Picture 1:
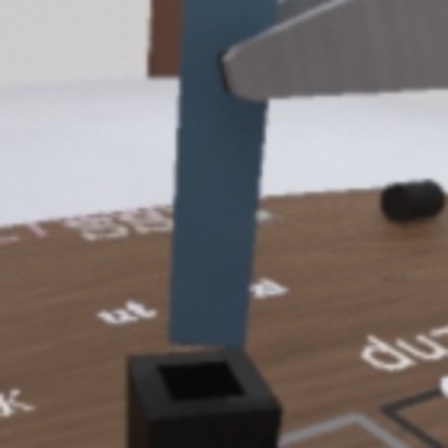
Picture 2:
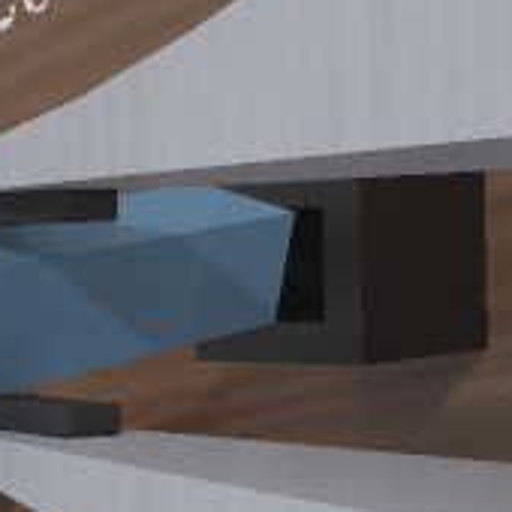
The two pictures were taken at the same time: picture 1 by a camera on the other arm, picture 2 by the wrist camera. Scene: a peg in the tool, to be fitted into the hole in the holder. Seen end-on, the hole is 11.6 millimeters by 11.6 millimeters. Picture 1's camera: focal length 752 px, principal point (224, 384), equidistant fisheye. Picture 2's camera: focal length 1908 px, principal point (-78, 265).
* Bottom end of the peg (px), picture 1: (207, 329)
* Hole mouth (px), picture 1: (200, 380)
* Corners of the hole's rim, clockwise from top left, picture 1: (155, 365), (226, 360), (248, 395), (171, 402)
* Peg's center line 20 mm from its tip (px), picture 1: (216, 205)
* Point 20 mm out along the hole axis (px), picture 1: (208, 255)
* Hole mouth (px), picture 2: (274, 265)
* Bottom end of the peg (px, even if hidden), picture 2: (240, 250)
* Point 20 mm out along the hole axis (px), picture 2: (157, 271)
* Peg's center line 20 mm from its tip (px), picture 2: (113, 277)
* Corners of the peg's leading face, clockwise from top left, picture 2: (208, 190), (291, 216), (273, 313), (192, 284)
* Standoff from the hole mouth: 0.77 cm
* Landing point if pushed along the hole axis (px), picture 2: (283, 249)
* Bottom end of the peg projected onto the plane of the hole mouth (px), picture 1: (205, 374)

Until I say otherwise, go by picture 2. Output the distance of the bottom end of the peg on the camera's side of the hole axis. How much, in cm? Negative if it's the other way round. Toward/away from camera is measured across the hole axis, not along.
0.12

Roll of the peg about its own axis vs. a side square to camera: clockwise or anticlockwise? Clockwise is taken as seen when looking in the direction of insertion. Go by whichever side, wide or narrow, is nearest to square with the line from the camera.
Clockwise

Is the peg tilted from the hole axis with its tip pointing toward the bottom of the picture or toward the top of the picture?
Up

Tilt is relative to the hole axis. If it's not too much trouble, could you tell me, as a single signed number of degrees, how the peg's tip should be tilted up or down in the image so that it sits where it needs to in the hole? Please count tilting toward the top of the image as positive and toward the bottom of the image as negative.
-5.4°

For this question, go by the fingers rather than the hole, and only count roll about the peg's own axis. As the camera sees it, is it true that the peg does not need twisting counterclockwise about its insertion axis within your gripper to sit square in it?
No

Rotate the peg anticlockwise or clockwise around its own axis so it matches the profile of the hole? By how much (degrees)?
Anticlockwise, 16.9°

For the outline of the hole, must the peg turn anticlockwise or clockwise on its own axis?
Anticlockwise

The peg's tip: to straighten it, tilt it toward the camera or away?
Away, by 1.5°.

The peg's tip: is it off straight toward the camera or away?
Toward, by 1.5°.

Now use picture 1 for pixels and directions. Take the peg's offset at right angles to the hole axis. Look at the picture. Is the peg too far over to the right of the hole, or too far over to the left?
right
